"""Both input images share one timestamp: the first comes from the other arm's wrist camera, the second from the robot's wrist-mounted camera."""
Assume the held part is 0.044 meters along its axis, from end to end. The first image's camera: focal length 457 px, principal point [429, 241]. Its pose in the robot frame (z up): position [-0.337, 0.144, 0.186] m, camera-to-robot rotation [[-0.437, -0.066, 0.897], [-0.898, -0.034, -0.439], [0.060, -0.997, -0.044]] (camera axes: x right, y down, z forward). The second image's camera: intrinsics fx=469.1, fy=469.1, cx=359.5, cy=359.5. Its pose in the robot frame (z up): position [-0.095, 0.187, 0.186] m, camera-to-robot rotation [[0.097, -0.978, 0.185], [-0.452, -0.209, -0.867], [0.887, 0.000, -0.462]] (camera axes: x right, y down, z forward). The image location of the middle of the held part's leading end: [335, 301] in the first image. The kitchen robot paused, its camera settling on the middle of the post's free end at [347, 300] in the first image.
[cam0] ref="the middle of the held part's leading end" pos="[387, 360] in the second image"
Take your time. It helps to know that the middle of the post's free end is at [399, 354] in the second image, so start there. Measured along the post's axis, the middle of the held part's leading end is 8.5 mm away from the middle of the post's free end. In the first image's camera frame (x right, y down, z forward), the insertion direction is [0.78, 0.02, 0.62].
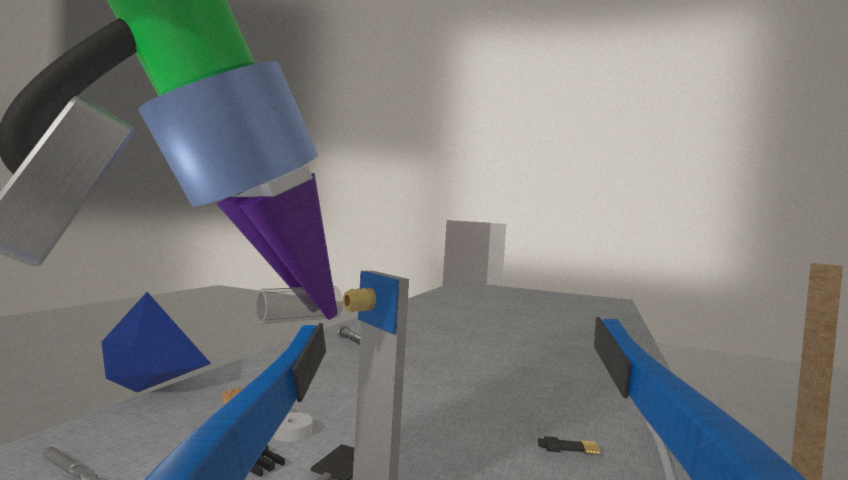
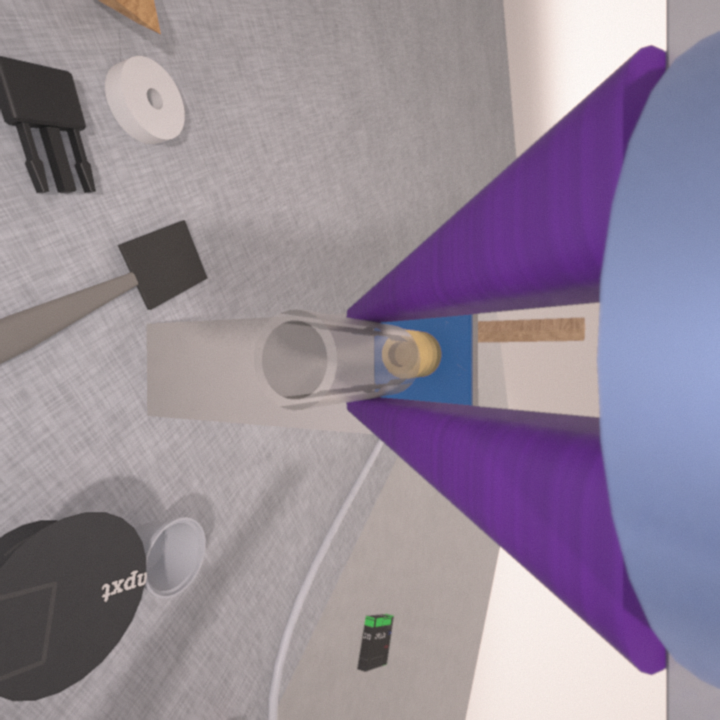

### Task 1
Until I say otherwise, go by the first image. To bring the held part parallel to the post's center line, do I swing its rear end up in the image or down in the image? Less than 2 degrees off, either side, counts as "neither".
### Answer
neither
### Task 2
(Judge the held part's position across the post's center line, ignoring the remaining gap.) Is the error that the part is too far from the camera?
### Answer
No
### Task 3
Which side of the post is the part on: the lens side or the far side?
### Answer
the lens side
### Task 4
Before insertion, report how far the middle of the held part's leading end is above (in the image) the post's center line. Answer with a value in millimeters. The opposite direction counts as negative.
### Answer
-0.3
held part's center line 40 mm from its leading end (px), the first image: [268, 306]
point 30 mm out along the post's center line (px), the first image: [299, 304]
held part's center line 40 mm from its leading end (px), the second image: [305, 360]
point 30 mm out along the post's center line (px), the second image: [349, 354]
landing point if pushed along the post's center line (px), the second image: [399, 359]
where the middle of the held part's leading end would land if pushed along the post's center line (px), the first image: [348, 301]
